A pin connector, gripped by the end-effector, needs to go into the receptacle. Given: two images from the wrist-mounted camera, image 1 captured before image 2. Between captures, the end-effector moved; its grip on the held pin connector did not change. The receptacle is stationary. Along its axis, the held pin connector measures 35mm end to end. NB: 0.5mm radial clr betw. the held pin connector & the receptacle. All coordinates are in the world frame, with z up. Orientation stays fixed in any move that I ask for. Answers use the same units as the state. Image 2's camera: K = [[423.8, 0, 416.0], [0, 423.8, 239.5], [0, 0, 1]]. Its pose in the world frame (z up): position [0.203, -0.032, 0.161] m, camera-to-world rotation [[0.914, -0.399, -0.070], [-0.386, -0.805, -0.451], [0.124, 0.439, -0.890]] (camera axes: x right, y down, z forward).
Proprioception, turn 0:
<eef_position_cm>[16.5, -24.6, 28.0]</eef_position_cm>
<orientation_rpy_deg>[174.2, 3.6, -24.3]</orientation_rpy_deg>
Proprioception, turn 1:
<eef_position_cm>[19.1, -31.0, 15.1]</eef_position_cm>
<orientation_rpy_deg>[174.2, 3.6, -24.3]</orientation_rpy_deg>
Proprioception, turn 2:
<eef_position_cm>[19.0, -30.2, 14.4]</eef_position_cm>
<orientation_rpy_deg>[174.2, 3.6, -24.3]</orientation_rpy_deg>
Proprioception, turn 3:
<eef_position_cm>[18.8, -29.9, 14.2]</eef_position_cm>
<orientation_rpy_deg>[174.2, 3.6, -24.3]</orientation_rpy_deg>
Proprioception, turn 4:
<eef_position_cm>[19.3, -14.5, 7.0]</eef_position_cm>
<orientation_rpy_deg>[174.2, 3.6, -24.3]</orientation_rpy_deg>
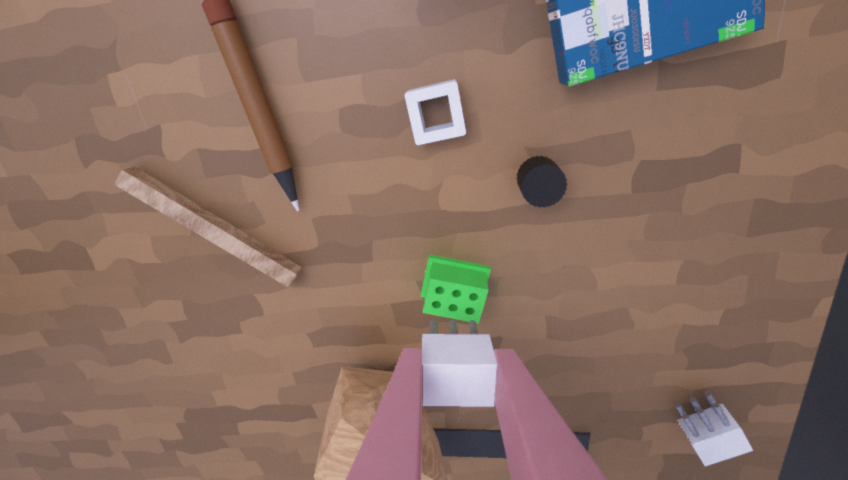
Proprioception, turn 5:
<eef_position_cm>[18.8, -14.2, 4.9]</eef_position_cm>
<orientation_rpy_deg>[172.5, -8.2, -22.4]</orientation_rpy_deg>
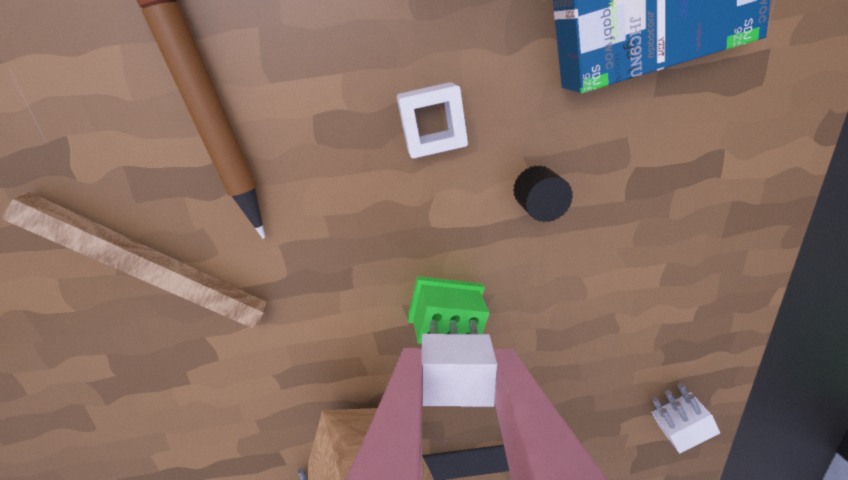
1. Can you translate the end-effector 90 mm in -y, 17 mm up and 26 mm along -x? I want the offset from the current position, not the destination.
[-2.6, -9.0, 1.7]
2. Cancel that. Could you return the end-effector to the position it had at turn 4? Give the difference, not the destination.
[0.5, -0.3, 2.1]
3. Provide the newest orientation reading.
[172.5, -8.2, -22.4]
